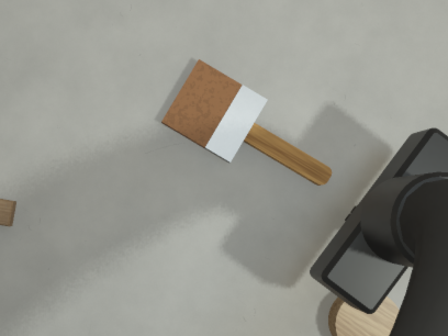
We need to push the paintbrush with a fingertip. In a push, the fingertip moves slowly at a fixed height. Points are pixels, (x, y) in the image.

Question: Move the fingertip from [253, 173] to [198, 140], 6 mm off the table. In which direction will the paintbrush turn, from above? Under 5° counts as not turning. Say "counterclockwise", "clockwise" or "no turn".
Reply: clockwise
